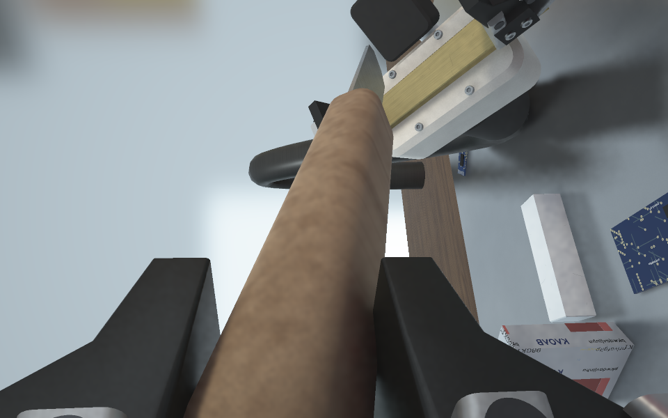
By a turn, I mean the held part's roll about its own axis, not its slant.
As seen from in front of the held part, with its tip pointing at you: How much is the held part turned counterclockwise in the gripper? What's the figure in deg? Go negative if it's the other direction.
-28
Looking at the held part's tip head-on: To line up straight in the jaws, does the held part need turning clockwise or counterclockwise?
Counterclockwise
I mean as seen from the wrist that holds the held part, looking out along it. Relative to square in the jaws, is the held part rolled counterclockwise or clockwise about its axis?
Counterclockwise
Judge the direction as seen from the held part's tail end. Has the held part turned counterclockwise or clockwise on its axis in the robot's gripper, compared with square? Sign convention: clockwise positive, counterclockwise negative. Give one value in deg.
-28
